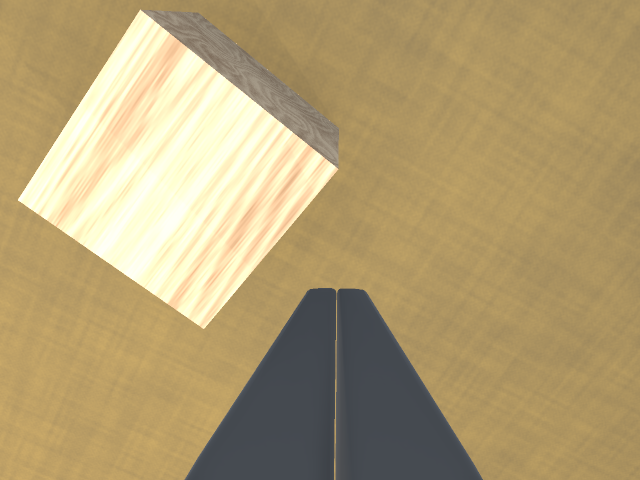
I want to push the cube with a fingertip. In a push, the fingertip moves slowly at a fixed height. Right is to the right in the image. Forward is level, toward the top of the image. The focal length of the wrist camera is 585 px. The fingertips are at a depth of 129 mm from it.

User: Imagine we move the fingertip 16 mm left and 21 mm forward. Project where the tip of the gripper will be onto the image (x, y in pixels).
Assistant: (260, 203)

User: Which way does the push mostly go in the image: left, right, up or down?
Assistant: up

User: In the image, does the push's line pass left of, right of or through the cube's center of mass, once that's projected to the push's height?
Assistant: Right of it

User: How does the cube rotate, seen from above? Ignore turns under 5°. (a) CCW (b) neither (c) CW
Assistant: a
